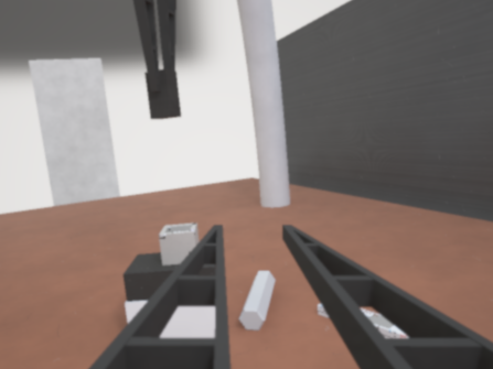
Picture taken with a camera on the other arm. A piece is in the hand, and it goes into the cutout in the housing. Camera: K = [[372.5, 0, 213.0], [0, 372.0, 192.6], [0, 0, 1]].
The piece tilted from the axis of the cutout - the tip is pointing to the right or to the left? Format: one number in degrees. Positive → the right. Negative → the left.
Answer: 0
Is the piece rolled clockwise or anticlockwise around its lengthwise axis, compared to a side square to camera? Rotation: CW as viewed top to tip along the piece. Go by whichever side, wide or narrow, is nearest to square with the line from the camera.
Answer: clockwise
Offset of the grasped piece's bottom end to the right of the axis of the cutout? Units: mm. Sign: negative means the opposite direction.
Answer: 0.5
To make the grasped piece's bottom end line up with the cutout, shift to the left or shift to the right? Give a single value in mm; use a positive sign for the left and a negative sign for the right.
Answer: 0.5
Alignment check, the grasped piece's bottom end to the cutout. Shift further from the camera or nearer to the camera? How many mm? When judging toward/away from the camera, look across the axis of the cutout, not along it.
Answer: Can't tell exactly from this view: probably between 5.0 mm nearer and 10.0 mm further. I'd look again from closer, or from another side.
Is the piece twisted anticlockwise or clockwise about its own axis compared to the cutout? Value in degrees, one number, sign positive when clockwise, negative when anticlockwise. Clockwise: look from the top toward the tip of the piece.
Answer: 21
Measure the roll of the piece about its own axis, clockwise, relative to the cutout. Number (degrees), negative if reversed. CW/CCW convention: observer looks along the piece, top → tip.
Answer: 21
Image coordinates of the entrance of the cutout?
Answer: (178, 228)
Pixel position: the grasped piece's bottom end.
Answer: (166, 118)
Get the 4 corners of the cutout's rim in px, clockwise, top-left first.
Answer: (168, 226), (192, 224), (189, 230), (164, 232)
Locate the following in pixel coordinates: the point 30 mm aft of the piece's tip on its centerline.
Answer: (161, 77)
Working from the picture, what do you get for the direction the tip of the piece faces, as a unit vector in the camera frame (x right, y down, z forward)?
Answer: [0.10, 0.98, 0.16]
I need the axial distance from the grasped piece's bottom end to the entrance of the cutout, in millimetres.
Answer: 86.6 mm
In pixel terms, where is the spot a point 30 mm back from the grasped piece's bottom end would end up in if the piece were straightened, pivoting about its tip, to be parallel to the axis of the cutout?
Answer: (161, 77)
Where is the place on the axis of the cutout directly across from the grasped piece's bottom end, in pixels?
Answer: (165, 118)
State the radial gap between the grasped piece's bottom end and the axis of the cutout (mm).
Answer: 0.5 mm
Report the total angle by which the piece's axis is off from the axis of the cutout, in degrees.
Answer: 0 degrees
